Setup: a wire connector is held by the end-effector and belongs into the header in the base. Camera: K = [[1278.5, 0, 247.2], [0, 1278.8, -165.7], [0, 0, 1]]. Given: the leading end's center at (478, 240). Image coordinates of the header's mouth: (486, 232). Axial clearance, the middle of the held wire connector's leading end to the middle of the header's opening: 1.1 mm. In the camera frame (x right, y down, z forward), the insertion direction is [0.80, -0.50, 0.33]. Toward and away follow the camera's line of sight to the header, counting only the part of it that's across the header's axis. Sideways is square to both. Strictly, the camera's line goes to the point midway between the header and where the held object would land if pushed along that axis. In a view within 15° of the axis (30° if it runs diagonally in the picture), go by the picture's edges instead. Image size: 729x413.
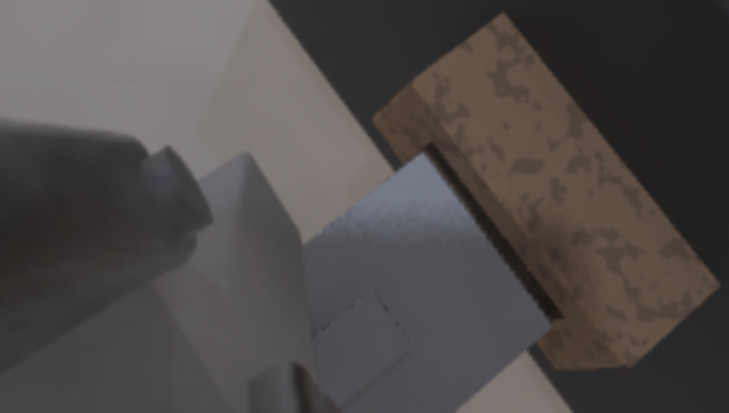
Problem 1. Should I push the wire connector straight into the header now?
Yes. It's lined up and straight, so push it straight in.

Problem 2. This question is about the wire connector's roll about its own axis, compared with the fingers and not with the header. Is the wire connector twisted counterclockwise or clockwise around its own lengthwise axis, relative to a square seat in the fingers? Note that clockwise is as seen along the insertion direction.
Counterclockwise
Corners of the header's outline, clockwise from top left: (414, 153), (432, 141), (565, 318), (540, 322)
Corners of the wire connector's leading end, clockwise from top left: (408, 162), (424, 150), (555, 324), (531, 328)
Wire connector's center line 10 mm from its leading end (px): (398, 305)
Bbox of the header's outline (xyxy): [414, 141, 565, 322]
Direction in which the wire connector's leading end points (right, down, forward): [0.80, -0.50, 0.34]
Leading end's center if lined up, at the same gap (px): (478, 239)
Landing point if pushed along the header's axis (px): (486, 233)
